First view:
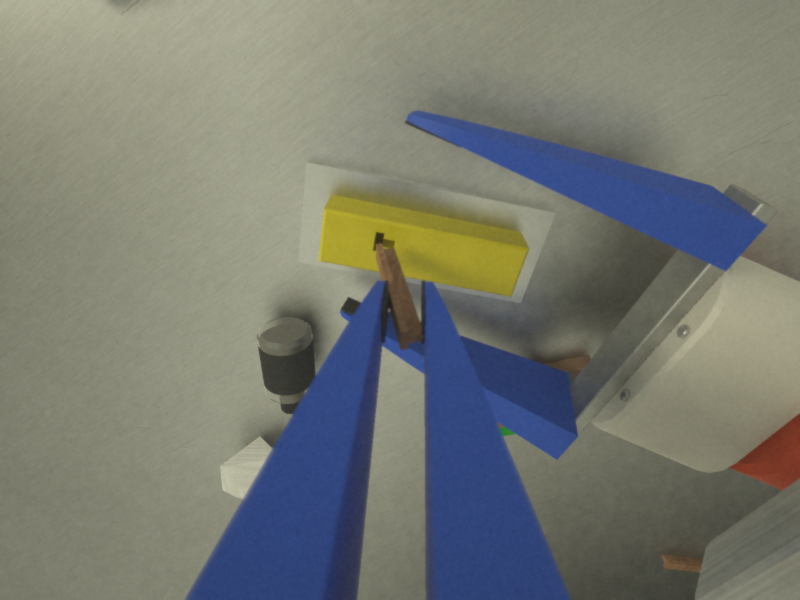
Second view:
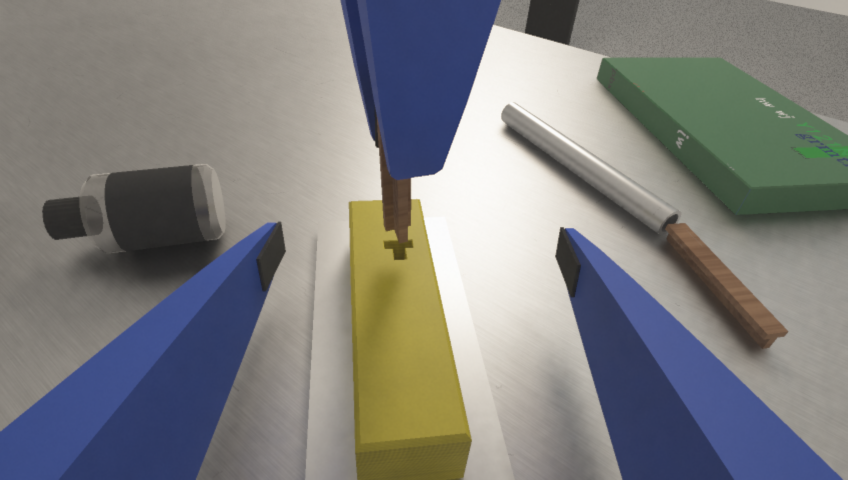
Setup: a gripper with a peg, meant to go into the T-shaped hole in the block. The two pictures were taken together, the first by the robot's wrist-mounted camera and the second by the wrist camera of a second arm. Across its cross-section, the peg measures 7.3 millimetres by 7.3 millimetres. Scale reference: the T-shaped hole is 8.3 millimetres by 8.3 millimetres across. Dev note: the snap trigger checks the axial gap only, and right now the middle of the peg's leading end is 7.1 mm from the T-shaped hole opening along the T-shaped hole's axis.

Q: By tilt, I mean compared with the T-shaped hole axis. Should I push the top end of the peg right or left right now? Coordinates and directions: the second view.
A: Right
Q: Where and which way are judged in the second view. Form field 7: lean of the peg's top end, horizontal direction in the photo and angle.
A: Left, 1.6°
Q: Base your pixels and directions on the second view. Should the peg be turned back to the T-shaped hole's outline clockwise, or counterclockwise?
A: clockwise
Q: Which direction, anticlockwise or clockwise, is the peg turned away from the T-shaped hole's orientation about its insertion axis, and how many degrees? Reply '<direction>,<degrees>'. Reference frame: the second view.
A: anticlockwise,10.8
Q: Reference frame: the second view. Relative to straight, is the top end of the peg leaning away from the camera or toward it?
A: It leans 13.9 degrees toward the camera.
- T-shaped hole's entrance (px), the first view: (384, 243)
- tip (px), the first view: (385, 251)
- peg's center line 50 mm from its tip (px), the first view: (411, 334)
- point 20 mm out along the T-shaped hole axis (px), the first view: (380, 265)
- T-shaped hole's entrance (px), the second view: (399, 249)
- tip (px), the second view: (399, 232)
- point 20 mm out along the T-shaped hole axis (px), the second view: (400, 192)
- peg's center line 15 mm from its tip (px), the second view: (399, 196)
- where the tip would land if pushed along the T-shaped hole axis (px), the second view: (399, 251)
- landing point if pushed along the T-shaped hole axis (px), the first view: (386, 243)
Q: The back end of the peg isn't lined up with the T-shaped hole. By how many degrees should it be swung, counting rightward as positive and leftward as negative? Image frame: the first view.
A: -13.6°
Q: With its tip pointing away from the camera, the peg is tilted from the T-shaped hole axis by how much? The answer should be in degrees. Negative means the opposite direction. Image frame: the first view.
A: -3.5
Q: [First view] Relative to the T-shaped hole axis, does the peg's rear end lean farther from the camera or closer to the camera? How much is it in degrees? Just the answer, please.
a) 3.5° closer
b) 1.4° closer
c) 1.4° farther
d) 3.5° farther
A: d
